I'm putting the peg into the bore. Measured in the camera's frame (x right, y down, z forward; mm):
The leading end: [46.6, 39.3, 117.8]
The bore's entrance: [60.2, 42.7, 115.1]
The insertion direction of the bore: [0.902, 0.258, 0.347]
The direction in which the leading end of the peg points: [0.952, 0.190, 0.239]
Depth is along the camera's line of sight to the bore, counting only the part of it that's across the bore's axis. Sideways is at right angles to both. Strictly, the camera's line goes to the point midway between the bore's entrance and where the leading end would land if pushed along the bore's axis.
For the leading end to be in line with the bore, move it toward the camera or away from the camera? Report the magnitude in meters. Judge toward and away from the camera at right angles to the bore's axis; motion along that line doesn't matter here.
Toward, 0.007 m
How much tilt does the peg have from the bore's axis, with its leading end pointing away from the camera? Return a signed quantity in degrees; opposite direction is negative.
-7.4
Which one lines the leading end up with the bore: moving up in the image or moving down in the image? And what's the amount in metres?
Down, 0.002 m
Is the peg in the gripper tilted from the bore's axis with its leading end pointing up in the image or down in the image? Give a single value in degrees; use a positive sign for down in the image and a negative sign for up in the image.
-2.6
